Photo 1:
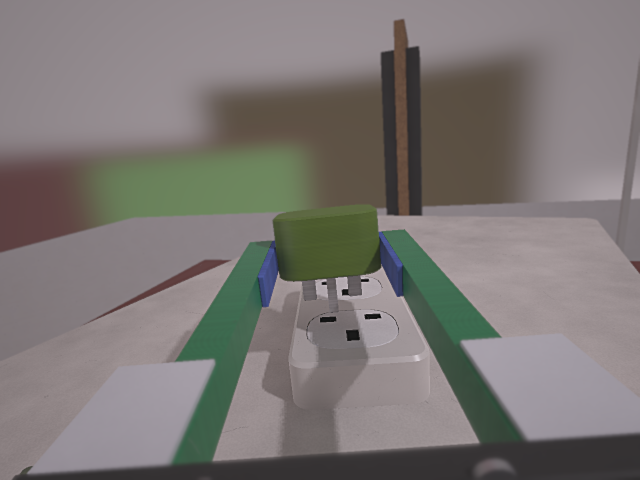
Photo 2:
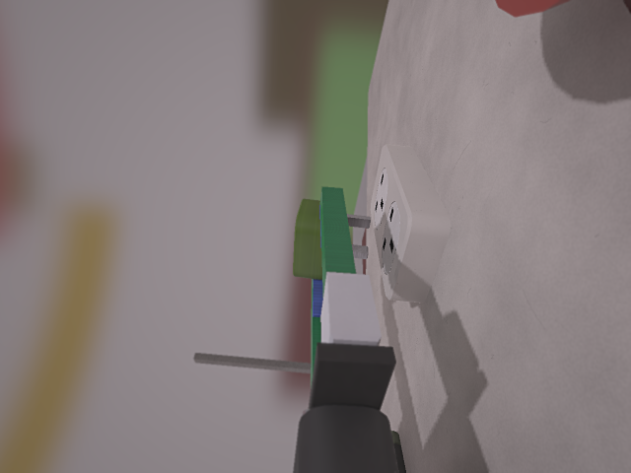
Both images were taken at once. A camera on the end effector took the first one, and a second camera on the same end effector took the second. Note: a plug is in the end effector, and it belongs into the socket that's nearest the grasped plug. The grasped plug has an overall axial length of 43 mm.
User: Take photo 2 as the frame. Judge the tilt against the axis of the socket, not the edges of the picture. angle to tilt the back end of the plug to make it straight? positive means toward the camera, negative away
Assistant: +4°

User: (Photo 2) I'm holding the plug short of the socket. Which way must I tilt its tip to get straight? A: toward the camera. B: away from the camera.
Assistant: B

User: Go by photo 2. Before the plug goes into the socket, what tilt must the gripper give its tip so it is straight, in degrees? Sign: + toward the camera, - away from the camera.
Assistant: -4°

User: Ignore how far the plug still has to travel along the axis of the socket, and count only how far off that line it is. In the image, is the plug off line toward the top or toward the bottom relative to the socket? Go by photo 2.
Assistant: Toward the bottom

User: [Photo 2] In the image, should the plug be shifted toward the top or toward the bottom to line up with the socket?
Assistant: Toward the top

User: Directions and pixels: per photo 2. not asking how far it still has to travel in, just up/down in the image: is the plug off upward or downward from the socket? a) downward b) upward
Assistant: a

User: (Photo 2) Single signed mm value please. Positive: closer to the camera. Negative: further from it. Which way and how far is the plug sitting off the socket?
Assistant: -5
